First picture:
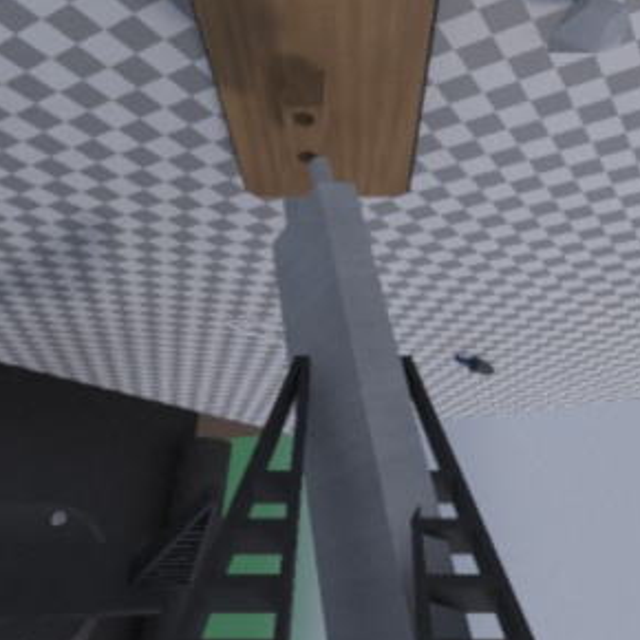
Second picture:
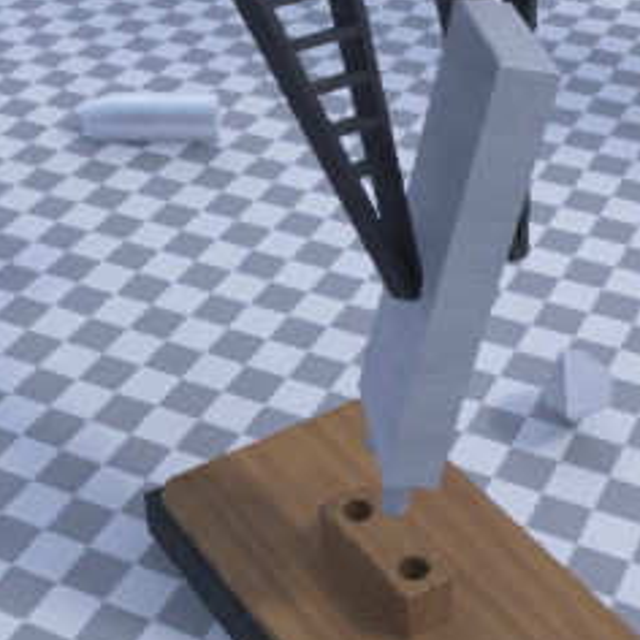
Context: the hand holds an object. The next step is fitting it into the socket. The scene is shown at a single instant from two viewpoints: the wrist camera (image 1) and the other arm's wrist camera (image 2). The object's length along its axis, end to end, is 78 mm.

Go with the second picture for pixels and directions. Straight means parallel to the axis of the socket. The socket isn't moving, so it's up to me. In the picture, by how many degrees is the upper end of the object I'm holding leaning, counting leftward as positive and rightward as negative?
-11°
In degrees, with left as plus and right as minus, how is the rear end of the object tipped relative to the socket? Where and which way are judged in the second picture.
-11°
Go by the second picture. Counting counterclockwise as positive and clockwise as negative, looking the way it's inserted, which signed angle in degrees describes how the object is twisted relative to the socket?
-26°
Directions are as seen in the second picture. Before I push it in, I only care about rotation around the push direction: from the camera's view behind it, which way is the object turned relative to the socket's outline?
Clockwise
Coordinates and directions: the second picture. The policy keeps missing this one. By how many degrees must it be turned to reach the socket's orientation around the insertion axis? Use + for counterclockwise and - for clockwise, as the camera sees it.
26°
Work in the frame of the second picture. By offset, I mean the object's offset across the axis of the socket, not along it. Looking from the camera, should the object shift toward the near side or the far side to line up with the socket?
Near side
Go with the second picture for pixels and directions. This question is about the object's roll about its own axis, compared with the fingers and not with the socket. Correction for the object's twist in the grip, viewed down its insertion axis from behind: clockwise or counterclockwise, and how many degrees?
Counterclockwise 26°
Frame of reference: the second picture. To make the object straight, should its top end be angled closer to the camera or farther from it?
It should be angled closer to the camera.
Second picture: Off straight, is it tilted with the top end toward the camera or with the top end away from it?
Top away
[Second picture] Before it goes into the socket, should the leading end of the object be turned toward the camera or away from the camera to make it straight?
away
